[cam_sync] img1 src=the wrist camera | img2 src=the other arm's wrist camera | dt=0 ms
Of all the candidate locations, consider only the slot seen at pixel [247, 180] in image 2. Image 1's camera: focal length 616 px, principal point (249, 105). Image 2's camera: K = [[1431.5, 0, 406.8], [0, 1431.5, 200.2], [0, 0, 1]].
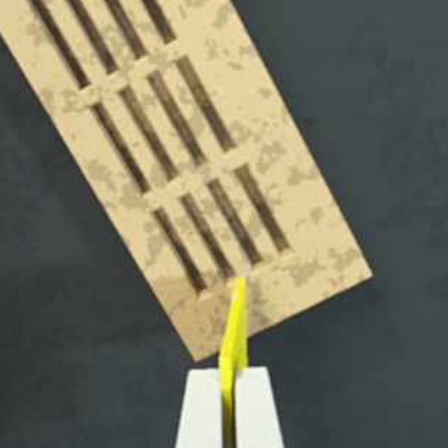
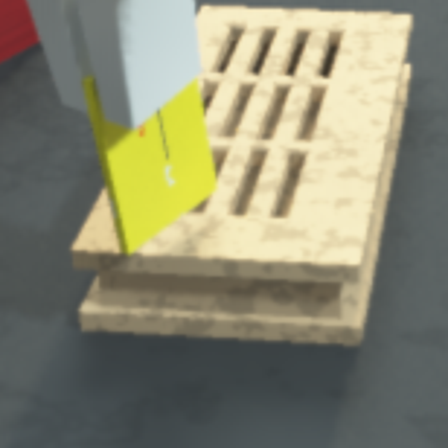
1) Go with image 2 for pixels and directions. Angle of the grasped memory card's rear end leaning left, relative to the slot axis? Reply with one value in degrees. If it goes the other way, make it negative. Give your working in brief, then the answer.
Leading end at (170, 220)
20 mm back along its center line: (149, 117)
If it were straight, that would be at (161, 117)
The difference has a component of 12.4 px left
At about 6.09 px/mm, that's 12.4 / 6.09 = 2.0 mm
Its rear end leans asin(2.0 / 20) = 6° that way, so its leading end points right
Answer: 6

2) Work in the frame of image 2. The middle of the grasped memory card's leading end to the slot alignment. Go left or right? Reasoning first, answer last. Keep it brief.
Leading end at (170, 220), slot at (247, 180)
Gap along the axis ≈ 3.3 mm
Pushed straight in, it lands at (172, 236)
Its miss has a component of 79.1 px left
Scale that way ≈ 5.59 px/mm
Offset = 79.1 / 5.59 = 14.2 mm
Answer: right

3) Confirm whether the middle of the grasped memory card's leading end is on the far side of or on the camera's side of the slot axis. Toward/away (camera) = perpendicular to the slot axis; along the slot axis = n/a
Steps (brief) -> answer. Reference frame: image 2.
Image 2: leading end at (170, 220), slot at (247, 180)
Image 1: leading end at (241, 321), slot at (235, 226)
Let g be the gap along the axis, d the offset away from image 2's camera, and s the offset to the right in image 2
s ≈ -14.2 mm
In image 2 it looks -6.3 mm out along the axis: 0.87 g + 0.49 d + 0.01 s = -6.3
In image 1 it looks 22.8 mm out along the axis: 0.36 g - 0.69 d - 0.62 s = 22.8
Solving: g = 3.4 mm, d = -18.5 mm
Answer: camera's side

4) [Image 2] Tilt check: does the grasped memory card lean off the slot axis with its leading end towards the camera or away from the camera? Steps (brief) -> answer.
Leading end at (170, 220)
20 mm back along its center line: (149, 117)
If it were straight, that would be at (161, 117)
The difference has a component of 1.6 px away from the camera
At about 2.68 px/mm, that's 1.6 / 2.68 = 0.6 mm
Its rear end leans asin(0.6 / 20) = 2° that way, so its leading end points towards the camera
Answer: towards

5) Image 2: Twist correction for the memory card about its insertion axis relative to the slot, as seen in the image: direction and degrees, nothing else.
counterclockwise 27°

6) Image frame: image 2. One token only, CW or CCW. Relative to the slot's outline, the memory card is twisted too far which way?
CW
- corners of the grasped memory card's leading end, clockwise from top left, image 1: (236, 276), (245, 276), (246, 365), (238, 364)
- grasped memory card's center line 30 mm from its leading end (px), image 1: (227, 406)
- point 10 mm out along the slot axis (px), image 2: (244, 132)
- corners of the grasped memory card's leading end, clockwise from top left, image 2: (120, 253), (208, 188), (218, 190), (129, 255)
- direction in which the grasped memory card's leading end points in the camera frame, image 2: [0.10, 0.87, 0.49]
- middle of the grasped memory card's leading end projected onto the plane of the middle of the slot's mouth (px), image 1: (241, 314)

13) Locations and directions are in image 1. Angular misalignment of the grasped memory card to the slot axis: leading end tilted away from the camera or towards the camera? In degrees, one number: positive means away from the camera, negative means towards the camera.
-3

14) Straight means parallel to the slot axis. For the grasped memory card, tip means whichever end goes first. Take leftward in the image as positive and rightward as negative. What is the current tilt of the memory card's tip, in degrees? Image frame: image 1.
-6°

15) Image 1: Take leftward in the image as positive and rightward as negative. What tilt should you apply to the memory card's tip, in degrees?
6°
